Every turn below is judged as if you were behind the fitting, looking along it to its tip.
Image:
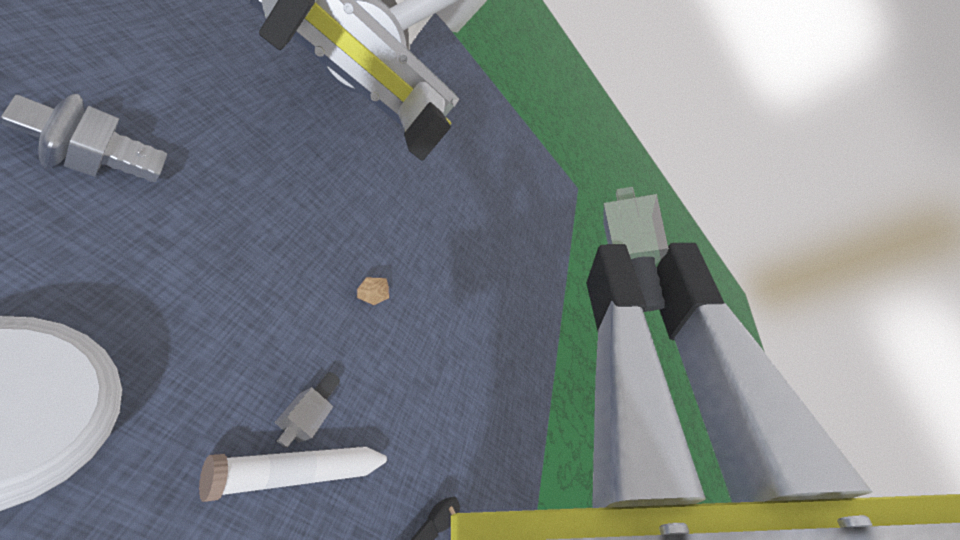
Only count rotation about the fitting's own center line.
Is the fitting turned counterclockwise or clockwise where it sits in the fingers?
counterclockwise

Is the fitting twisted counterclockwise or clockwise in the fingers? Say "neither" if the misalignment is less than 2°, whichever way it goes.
counterclockwise
